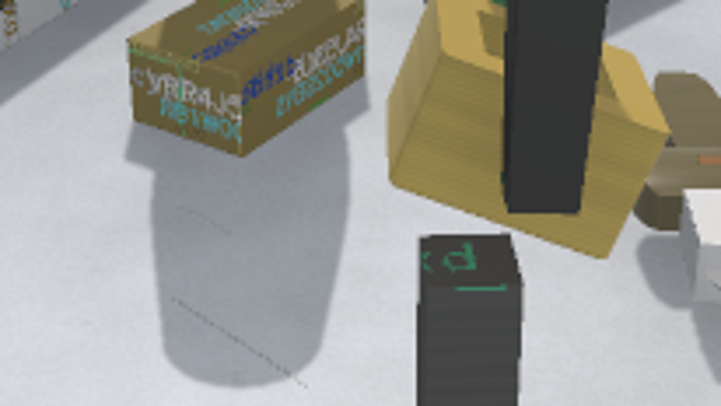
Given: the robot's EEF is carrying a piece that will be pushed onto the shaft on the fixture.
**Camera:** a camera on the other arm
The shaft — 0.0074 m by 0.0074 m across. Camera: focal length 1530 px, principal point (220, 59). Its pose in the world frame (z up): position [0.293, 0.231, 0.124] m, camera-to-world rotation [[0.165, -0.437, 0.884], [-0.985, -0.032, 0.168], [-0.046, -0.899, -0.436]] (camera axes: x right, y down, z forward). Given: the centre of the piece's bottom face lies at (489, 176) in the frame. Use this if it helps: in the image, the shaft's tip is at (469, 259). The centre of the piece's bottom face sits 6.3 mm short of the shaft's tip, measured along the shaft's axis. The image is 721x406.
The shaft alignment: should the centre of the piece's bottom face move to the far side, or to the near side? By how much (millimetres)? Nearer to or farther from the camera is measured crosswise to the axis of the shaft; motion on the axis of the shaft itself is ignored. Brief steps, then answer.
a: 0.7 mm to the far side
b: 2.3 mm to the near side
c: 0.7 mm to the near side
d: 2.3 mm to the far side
Lower end at (489, 176), shaft at (469, 259)
Gap along the axis ≈ 6.3 mm
Pushed straight on, it lands at (487, 244)
Its miss has a component of 16.1 px to the far side
Scale that way ≈ 6.91 px/mm
Offset = 16.1 / 6.91 = 2.3 mm
Answer: b

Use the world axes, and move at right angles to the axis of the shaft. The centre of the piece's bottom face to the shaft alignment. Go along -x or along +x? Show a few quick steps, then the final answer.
Move right ≈ -1.3 mm, along [0.00, -1.00, 0.00]
Move to the far side ≈ -2.3 mm, along [1.00, 0.00, 0.00]
x: -1.3 × 0.0 + -2.3 × 1.0 = -2.3 mm
Answer: -x

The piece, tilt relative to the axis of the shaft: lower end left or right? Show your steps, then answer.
Lower end at (489, 176)
10 mm back along its center line: (540, 64)
If it were straight, that would be at (493, 61)
The difference has a component of 47.0 px right
At about 13.47 px/mm, that's 47.0 / 13.47 = 3.5 mm
Its top leans asin(3.5 / 10) = 20° that way, so its lower end points left
Answer: Left

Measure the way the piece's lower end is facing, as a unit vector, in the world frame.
[-0.13, 0.35, -0.93]

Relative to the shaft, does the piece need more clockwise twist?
No.

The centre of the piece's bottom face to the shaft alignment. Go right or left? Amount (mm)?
Left, 1.3 mm

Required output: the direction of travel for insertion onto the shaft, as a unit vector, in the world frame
[0.00, 0.00, -1.00]

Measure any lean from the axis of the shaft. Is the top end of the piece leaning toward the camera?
No

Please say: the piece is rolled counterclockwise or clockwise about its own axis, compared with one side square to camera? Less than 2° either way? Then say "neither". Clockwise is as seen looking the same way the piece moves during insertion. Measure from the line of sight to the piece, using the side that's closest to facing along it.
Counterclockwise

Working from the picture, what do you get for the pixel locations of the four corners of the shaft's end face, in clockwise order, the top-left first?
(418, 235), (510, 233), (524, 285), (426, 287)

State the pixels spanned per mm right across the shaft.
12.9

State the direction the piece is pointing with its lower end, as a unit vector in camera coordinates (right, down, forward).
[-0.32, 0.88, 0.35]

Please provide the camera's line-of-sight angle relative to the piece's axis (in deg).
69°

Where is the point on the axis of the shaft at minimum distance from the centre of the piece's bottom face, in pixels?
(471, 191)
